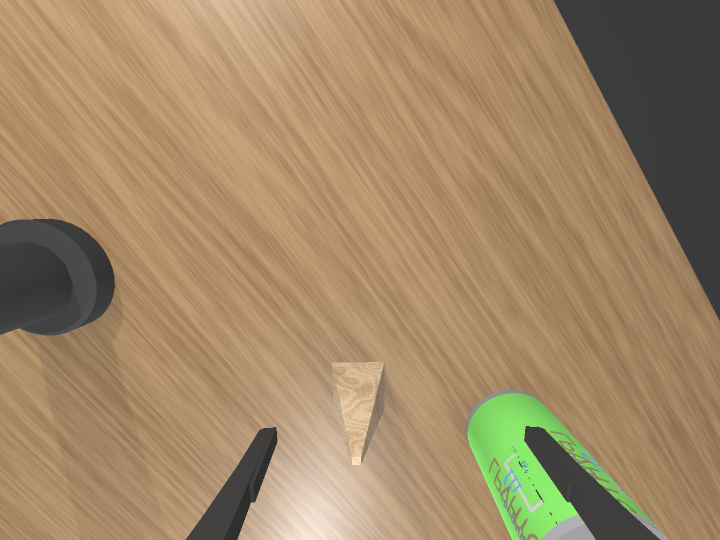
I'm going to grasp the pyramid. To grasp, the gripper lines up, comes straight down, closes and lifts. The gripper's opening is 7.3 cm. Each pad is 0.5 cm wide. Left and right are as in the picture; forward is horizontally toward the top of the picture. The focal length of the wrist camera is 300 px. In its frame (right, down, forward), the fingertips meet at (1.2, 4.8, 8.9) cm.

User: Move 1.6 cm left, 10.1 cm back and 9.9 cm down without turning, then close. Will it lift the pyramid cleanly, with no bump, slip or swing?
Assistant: No

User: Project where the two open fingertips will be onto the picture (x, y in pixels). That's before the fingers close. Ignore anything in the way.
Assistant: (302, 457) and (409, 456)

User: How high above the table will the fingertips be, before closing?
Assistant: 5.8 cm

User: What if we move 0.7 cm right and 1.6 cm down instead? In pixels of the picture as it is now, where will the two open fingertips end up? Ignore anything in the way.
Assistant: (309, 401) and (520, 399)

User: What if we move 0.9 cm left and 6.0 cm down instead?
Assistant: (294, 344) and (442, 343)

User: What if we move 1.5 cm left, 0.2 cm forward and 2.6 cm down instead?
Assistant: (257, 379) and (449, 377)

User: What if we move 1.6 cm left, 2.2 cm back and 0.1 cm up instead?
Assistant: (230, 498) and (466, 497)

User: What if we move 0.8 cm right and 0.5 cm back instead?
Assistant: (304, 448) and (549, 446)

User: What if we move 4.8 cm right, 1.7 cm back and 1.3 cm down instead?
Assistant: (426, 448) and (637, 447)

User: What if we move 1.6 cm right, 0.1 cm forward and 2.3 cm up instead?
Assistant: (317, 506) and (652, 505)
